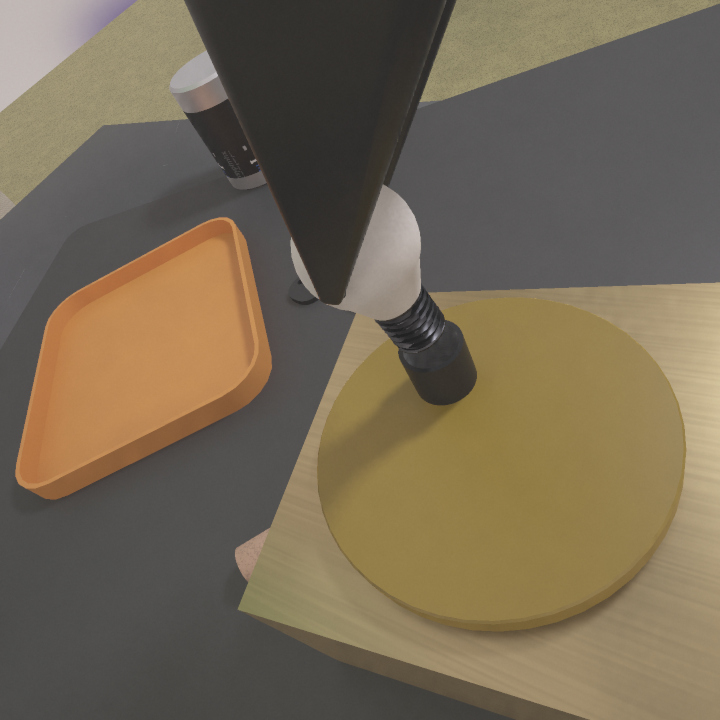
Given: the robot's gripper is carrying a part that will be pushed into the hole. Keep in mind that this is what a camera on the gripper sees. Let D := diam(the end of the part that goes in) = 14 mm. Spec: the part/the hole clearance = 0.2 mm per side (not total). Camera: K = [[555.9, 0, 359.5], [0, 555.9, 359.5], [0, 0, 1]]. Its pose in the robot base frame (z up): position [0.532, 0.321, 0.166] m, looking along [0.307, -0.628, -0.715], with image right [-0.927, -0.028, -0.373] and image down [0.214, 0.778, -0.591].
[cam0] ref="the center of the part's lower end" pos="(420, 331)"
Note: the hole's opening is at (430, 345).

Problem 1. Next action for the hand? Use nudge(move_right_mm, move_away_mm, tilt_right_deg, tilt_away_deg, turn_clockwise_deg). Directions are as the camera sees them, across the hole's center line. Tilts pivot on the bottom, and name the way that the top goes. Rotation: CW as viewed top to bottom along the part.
nudge(0.7, 0.0, 9, -3, 0)
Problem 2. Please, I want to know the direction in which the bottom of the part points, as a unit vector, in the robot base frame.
[-0.16, 0.00, -0.99]
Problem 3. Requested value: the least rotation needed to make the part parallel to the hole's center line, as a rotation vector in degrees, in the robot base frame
[0, -9, 0]
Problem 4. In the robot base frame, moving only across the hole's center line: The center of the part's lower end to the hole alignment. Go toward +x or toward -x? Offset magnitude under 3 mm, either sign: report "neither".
neither
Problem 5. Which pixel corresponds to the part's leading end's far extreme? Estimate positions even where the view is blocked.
(413, 315)
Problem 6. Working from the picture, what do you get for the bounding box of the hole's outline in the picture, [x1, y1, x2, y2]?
[403, 323, 458, 368]
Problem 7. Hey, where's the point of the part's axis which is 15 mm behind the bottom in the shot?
(391, 293)
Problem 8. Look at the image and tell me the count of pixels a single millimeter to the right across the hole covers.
4.0
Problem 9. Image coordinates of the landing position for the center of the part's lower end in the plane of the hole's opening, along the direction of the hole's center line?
(427, 346)
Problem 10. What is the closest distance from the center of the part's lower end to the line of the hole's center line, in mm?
1
